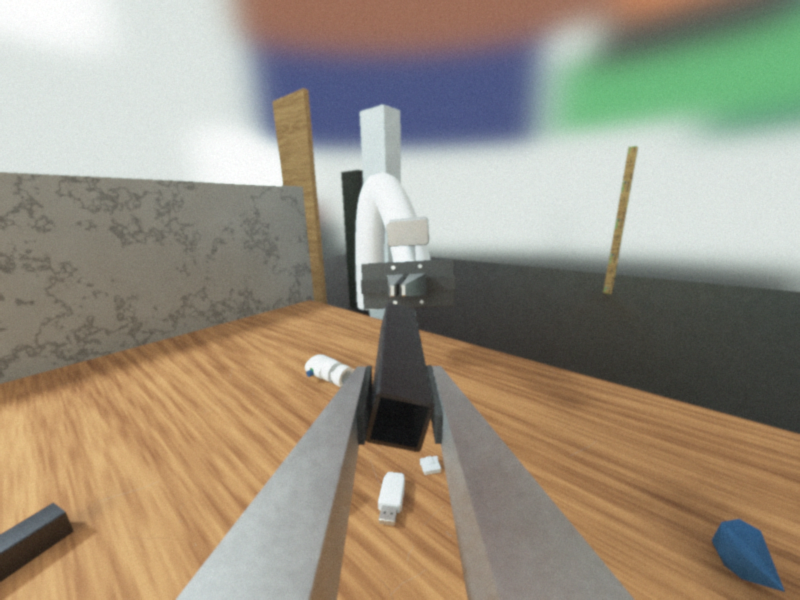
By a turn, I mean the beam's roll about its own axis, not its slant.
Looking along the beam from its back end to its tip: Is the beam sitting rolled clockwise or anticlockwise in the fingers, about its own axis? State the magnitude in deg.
clockwise, 14°

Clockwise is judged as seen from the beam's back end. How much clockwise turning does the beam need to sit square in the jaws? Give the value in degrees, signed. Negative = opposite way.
-14

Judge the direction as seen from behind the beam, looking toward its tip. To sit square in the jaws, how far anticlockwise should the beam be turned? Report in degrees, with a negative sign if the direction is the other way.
+14

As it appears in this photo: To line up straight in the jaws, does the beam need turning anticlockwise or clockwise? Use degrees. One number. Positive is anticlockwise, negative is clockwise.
+14
